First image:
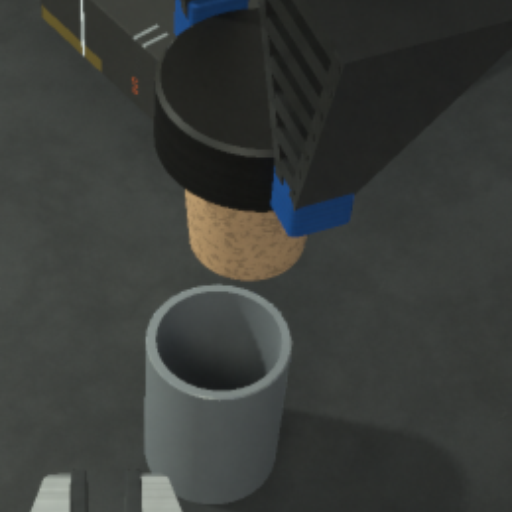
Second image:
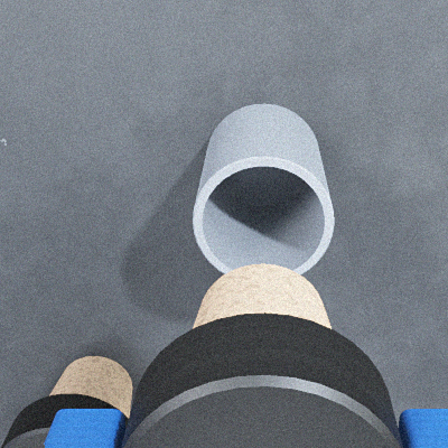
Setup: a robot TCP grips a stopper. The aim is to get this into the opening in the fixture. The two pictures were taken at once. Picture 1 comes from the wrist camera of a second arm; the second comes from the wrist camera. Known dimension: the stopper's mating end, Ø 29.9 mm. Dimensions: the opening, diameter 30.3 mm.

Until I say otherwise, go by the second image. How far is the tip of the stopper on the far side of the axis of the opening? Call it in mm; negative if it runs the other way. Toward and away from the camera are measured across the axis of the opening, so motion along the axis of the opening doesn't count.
5

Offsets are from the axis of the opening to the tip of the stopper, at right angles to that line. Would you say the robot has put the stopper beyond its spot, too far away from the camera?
Yes
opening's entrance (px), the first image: (218, 339)
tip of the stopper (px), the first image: (247, 236)
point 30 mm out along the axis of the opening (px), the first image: (225, 257)
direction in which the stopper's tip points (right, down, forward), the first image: [0.03, 0.57, 0.82]
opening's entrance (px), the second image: (263, 223)
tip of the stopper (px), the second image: (262, 319)
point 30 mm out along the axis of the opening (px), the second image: (263, 285)
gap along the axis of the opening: 35 mm
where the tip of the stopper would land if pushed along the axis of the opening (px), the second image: (262, 240)
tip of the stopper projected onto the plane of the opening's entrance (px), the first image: (237, 335)

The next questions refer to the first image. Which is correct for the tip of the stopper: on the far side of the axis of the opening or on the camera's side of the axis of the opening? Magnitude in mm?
far side, 2 mm
